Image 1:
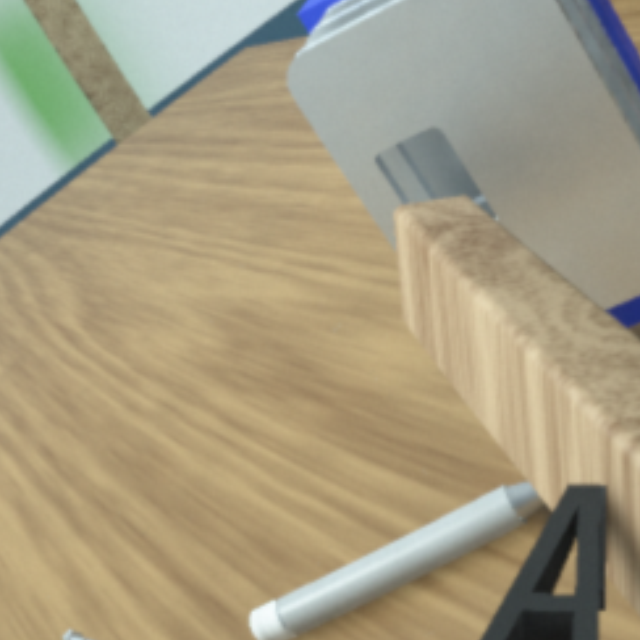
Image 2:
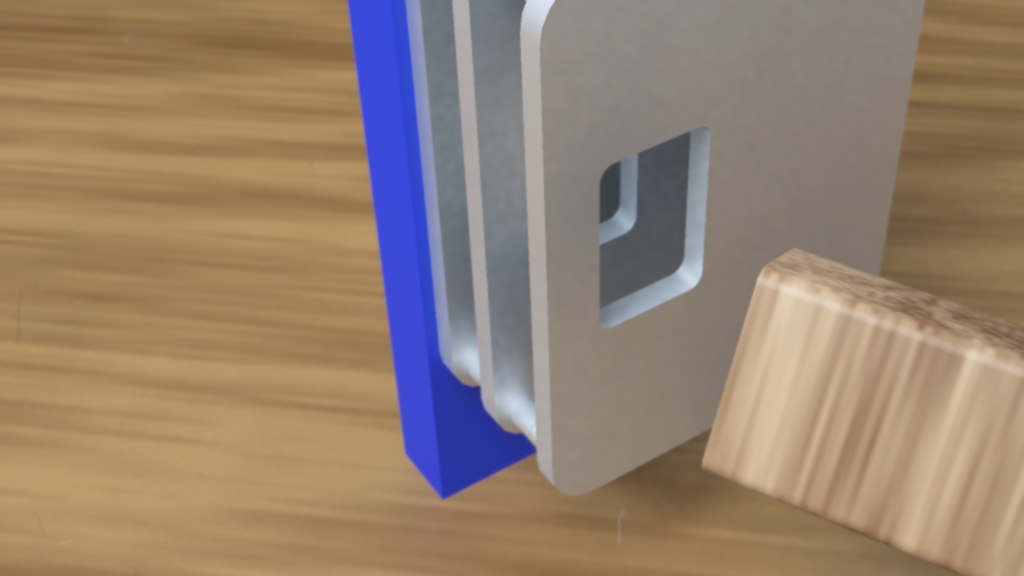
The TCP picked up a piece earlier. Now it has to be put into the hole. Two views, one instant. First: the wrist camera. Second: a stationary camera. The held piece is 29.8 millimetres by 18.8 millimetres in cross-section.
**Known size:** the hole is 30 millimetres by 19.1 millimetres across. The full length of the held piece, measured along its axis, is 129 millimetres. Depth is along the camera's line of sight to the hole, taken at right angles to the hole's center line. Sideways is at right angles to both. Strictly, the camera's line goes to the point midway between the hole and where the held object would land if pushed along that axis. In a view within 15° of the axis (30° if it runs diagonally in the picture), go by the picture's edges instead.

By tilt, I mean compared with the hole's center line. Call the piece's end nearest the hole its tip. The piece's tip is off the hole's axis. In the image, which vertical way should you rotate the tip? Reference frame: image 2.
Up
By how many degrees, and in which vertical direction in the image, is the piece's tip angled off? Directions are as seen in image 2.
20° down
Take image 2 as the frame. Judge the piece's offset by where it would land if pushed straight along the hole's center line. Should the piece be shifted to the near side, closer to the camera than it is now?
Yes
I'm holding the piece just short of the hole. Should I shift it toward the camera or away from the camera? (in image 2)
I should shift it toward the camera.
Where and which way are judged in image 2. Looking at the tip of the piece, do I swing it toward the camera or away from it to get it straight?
Away
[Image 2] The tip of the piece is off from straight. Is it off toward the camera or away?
toward
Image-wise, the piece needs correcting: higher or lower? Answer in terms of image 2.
Higher
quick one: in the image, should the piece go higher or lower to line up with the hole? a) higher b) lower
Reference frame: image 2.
a
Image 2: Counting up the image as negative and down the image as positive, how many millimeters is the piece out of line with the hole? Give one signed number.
+5 mm
